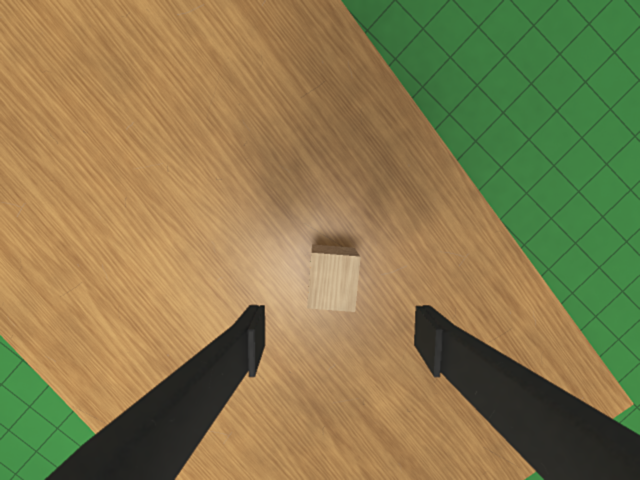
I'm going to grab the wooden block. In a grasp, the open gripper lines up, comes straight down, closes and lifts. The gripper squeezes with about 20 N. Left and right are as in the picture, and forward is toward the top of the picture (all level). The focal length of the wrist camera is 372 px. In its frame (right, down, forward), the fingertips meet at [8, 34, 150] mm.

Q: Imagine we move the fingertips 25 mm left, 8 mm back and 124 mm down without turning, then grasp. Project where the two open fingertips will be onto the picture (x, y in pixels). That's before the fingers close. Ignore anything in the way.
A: [254, 274] and [335, 274]

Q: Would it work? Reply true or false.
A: false

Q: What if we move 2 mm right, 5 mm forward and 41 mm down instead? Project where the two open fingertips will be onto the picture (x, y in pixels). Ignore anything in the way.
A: [279, 287] and [396, 287]

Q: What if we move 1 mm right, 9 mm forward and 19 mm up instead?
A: [261, 318] and [432, 318]

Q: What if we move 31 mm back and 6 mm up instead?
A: [265, 406] and [415, 406]
